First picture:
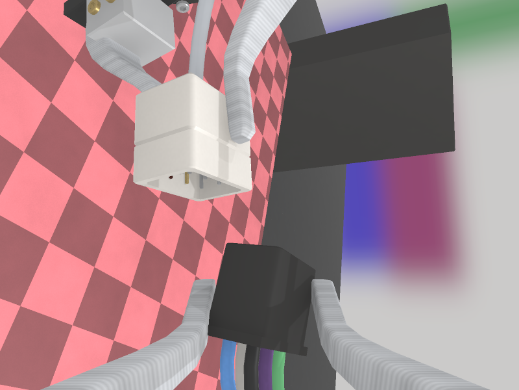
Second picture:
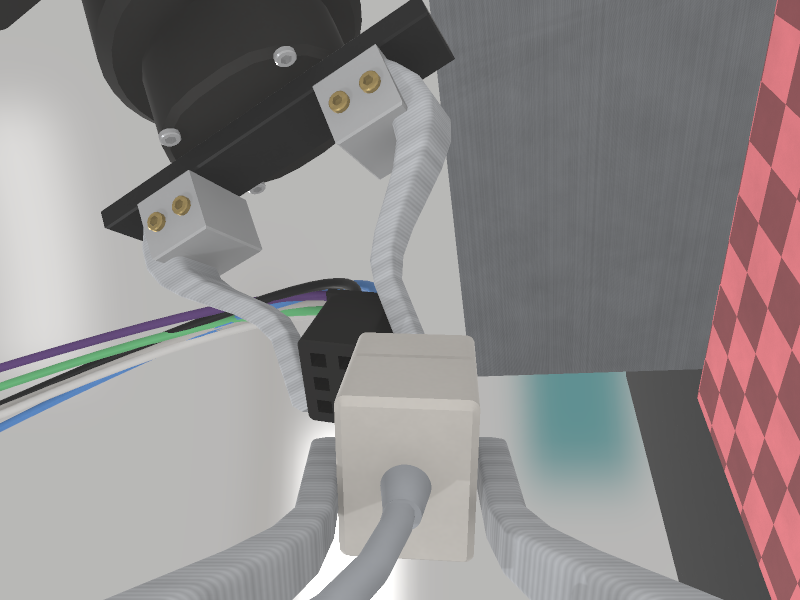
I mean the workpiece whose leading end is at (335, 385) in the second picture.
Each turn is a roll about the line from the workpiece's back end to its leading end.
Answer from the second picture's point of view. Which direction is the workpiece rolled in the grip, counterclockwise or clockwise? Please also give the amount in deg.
30° clockwise

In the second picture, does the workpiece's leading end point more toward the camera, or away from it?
toward

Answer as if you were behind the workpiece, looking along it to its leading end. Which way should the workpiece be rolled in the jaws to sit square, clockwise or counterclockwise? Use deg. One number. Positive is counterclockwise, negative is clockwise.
-30

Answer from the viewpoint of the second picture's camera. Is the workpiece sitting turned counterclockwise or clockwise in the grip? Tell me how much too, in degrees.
30° clockwise
